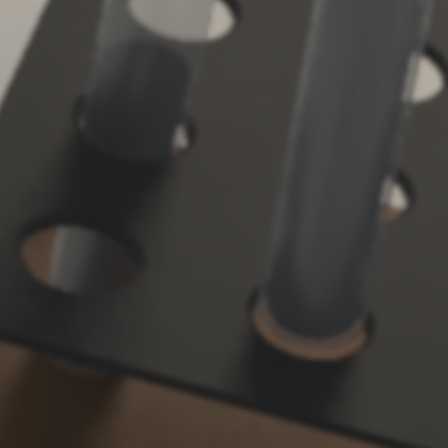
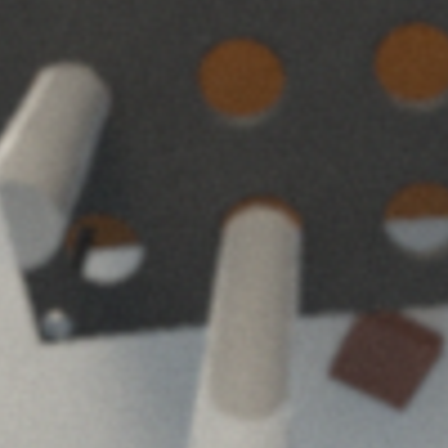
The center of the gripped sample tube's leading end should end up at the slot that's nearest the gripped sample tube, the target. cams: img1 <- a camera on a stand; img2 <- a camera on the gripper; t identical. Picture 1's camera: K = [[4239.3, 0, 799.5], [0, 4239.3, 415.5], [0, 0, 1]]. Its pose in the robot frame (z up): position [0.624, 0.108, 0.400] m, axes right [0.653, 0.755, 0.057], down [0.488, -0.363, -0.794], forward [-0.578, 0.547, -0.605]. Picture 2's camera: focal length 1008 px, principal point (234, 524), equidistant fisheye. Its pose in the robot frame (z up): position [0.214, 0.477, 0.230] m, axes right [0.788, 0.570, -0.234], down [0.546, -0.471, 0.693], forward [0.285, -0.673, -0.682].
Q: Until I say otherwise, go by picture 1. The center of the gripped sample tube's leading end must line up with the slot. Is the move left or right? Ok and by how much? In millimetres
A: 0 mm
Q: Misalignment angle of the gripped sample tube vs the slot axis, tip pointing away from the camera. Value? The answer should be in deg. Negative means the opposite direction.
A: -1
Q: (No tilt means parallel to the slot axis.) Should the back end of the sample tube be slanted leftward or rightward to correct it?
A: It should be slanted rightward.
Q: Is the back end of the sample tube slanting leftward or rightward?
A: It slants leftward.
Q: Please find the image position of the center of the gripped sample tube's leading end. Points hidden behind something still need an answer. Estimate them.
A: (310, 319)
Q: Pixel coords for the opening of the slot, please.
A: (311, 317)
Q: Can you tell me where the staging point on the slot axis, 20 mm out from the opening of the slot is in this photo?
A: (340, 201)
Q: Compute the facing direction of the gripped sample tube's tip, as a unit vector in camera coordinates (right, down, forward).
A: [-0.23, 0.77, 0.59]
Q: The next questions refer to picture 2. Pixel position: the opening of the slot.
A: (261, 233)
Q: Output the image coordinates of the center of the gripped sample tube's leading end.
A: (262, 239)
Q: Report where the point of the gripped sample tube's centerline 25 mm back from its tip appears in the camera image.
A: (255, 303)
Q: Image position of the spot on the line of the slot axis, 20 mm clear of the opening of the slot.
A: (261, 283)
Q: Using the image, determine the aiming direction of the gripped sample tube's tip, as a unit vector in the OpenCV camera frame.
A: [0.07, -0.68, 0.73]
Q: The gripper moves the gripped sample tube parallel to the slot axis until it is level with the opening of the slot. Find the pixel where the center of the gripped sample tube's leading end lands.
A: (262, 238)
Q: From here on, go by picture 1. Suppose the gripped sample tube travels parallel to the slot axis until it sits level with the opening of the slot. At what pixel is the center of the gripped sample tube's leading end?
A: (309, 321)
